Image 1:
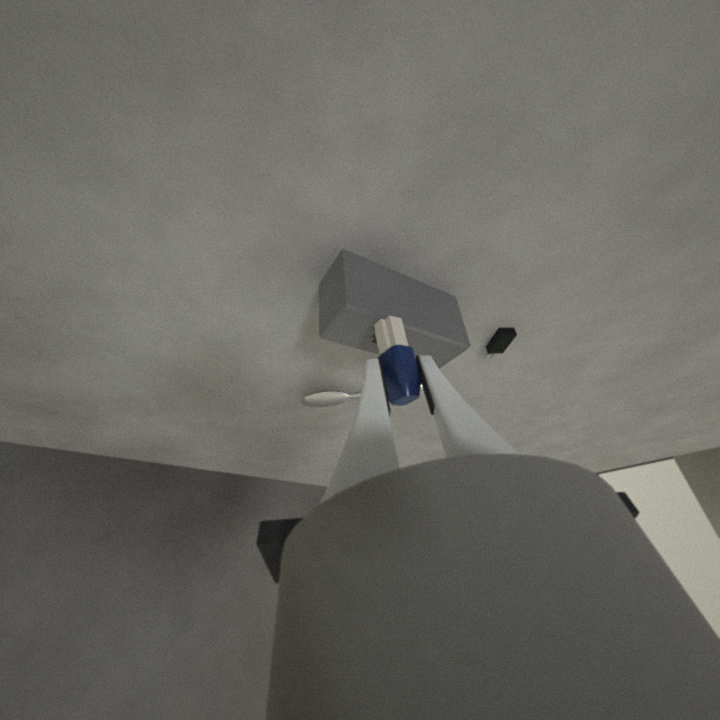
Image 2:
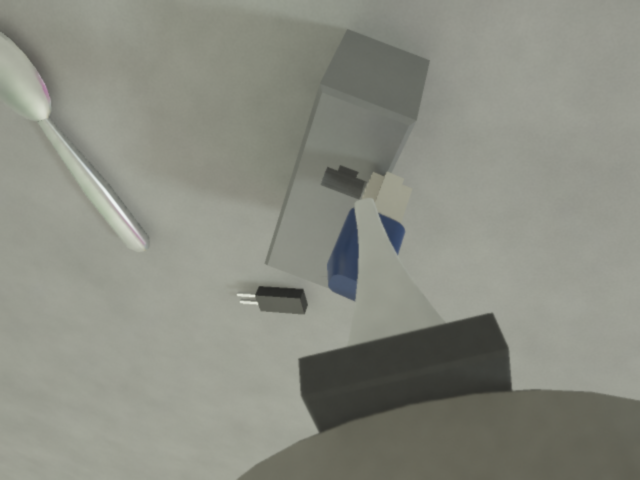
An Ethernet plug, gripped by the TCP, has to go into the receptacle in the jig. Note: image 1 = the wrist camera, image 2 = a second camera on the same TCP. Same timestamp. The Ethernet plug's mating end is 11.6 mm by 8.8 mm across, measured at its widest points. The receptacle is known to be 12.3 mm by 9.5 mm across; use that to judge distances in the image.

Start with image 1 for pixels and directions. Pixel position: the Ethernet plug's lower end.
(387, 323)
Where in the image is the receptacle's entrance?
(383, 337)
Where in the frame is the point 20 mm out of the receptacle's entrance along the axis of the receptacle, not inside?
(388, 372)
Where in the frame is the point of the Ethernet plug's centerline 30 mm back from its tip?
(401, 386)
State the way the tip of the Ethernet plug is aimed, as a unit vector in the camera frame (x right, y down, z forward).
[-0.16, -0.89, 0.43]
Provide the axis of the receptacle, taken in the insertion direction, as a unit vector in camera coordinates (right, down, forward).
[-0.07, -0.84, 0.53]
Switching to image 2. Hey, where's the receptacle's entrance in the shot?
(343, 183)
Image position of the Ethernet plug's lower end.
(389, 187)
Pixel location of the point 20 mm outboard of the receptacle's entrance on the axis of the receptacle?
(327, 228)
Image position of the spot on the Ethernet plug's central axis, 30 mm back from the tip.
(358, 269)
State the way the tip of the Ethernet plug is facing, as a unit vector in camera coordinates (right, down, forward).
[0.33, -0.73, 0.60]
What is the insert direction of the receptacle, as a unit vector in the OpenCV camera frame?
[0.25, -0.67, 0.70]
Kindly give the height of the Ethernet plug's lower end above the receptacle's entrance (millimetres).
2.8 mm
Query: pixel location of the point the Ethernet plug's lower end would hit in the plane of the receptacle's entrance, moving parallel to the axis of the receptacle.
(390, 181)
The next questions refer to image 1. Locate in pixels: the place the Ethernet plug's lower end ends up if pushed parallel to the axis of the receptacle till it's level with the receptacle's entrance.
(386, 318)
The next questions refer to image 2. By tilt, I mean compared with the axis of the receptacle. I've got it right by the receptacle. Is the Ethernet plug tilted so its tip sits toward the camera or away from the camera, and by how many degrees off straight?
Tip toward the camera, 7°
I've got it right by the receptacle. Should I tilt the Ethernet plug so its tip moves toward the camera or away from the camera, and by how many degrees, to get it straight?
Tip away from the camera, 7°
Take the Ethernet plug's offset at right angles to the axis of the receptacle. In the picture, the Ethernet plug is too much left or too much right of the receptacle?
Too much right
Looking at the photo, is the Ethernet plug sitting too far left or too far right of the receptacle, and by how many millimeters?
Too far right, 12.7 mm
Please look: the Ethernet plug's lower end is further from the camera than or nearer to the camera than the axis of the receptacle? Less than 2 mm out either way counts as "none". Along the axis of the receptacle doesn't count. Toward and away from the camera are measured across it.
nearer
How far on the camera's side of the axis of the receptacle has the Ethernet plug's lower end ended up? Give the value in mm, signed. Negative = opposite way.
5.5
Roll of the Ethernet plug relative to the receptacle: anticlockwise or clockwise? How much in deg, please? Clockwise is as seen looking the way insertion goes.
0 deg
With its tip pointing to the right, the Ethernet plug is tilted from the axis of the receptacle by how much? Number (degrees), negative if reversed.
4
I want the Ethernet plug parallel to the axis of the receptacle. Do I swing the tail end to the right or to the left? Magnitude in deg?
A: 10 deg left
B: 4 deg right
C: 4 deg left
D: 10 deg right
B
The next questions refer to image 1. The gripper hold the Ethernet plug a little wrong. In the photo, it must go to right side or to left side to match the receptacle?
Left side
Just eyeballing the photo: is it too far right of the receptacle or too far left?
It's too far right.
